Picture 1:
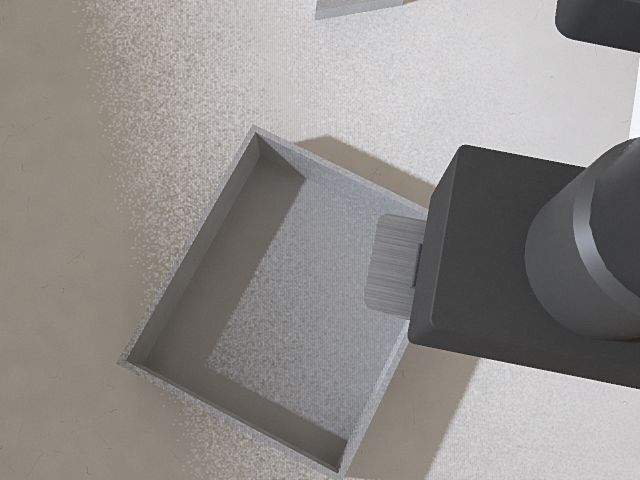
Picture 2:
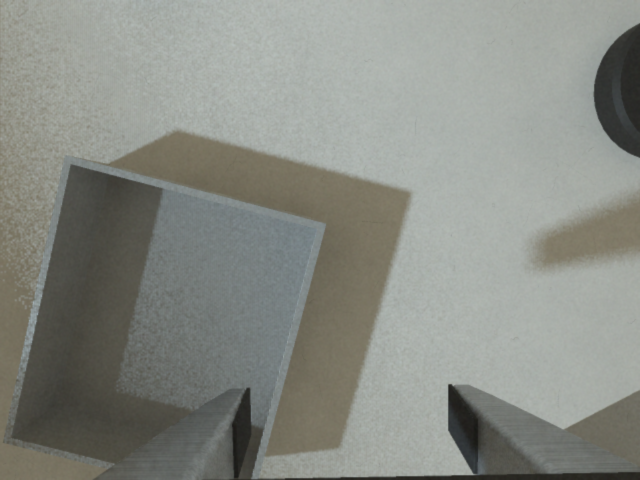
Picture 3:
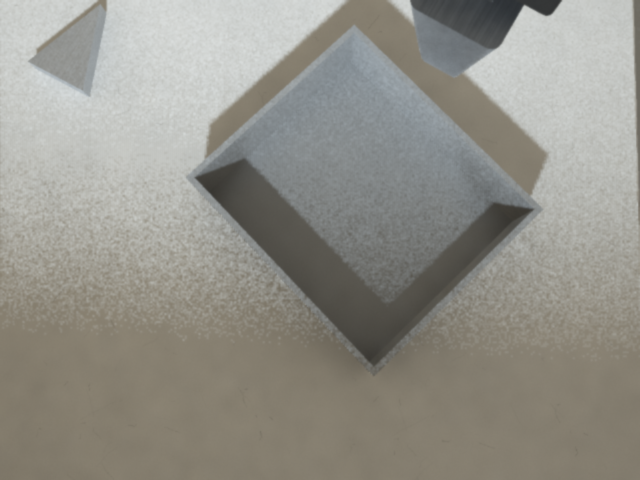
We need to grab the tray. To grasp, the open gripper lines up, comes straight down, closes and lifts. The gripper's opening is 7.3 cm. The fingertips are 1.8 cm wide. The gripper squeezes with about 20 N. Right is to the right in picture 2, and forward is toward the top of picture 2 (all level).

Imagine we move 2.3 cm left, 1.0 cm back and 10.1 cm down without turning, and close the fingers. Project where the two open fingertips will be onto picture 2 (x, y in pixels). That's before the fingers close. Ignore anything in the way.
[240, 347] and [360, 345]

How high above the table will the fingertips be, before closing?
2.5 cm

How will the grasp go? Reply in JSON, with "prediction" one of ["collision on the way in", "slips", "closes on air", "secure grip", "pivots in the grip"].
{"prediction": "secure grip"}

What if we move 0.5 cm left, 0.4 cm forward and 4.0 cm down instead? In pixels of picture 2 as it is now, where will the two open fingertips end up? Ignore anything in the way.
[253, 360] and [410, 358]

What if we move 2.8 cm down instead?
[261, 379] and [428, 376]
